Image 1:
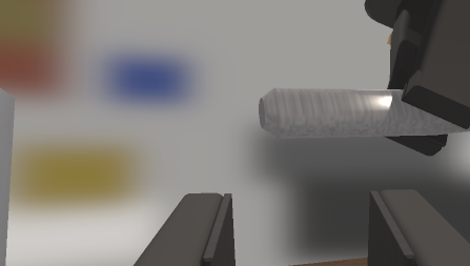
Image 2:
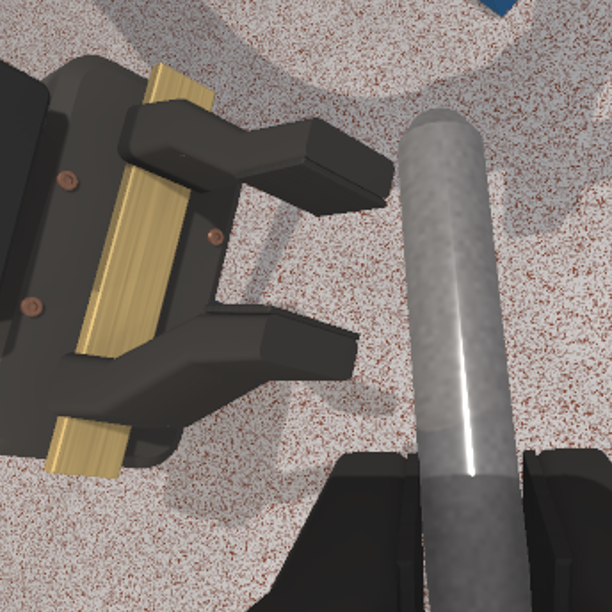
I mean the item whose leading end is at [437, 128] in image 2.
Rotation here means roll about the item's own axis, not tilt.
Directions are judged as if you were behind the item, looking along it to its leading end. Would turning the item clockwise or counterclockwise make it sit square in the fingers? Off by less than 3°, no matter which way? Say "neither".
neither
